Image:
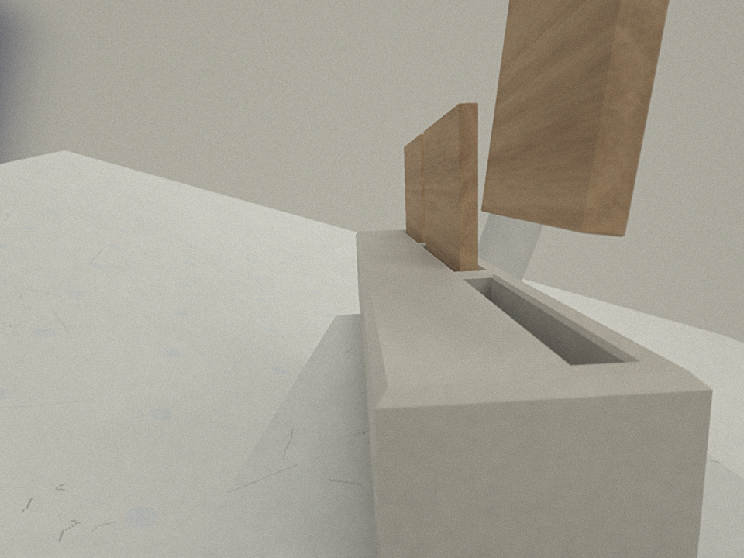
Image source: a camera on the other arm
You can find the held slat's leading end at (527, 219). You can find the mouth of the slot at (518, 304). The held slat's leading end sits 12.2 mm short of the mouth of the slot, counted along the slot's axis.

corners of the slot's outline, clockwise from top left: (462, 276), (491, 274), (631, 359), (574, 362)
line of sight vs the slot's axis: 76°
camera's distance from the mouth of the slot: 7.4 cm
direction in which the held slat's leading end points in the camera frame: [-0.10, 0.98, 0.18]
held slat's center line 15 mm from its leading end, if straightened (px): (529, 101)
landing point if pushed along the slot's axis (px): (526, 309)
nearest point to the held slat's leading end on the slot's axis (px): (520, 218)
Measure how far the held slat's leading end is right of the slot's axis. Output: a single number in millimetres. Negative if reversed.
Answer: +1.0
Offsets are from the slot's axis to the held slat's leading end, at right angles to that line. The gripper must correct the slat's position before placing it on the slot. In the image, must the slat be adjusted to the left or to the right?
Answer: To the left
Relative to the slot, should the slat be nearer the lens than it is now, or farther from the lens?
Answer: Farther
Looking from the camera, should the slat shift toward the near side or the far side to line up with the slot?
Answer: Far side
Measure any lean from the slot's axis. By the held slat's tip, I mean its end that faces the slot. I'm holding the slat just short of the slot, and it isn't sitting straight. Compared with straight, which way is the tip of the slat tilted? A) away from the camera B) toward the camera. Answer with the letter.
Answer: B
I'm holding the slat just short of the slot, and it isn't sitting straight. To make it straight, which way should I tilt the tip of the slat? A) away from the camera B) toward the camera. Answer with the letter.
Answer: A
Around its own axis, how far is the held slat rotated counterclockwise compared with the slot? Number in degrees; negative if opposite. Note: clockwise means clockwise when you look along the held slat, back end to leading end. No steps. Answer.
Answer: -4
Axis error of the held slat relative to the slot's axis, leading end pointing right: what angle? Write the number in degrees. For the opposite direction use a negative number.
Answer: -7
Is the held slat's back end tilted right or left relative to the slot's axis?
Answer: right
